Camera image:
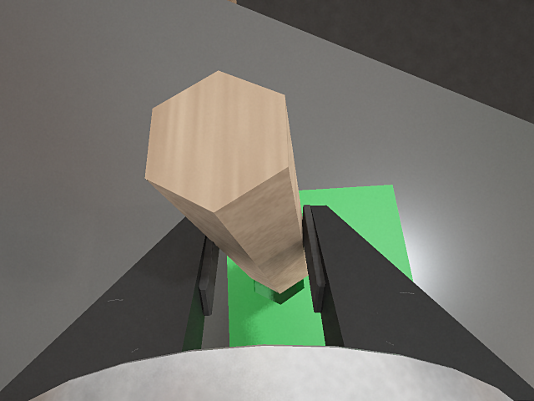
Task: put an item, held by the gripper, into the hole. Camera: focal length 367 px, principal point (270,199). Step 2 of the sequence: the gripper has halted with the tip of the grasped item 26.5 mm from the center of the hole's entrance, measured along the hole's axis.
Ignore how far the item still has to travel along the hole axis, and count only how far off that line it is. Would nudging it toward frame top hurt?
Yes
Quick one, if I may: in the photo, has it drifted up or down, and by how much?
Up, 0.8 mm
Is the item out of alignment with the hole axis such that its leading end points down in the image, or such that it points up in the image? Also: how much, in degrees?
up, 0.4°
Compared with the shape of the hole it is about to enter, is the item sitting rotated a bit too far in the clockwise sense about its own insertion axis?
Yes
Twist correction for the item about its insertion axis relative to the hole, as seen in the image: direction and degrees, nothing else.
counterclockwise 2.7°
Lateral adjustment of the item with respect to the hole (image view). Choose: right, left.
Right
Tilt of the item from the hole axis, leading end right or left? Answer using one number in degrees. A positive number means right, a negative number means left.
8.2
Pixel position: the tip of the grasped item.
(278,260)
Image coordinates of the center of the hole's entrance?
(278,275)
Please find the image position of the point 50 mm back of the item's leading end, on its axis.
(257,217)
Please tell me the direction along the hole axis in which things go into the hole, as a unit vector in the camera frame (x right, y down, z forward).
[-0.02, 0.37, 0.93]
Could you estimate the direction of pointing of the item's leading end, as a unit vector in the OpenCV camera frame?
[0.13, 0.36, 0.92]
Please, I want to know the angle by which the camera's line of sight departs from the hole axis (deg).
10.3°
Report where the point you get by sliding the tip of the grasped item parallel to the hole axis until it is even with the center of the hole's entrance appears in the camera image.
(276,273)
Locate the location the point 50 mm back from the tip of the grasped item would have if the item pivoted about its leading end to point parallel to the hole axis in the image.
(286,215)
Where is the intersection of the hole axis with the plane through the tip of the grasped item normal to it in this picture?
(280,262)
